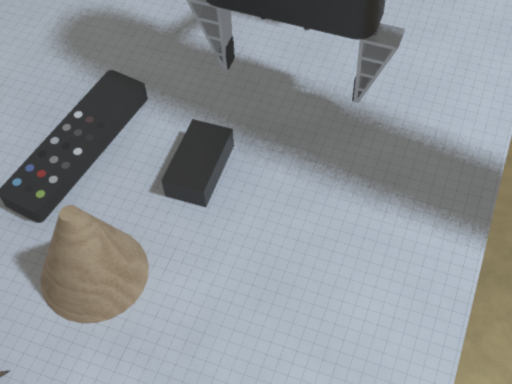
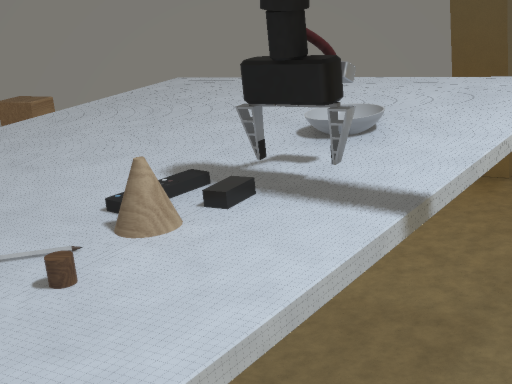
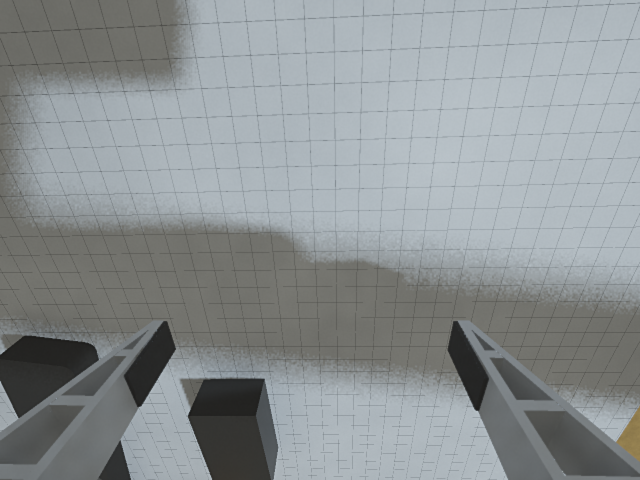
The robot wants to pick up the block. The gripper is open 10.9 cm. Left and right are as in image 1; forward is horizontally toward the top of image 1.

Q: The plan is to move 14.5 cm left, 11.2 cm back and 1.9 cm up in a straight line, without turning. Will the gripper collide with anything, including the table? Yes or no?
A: No
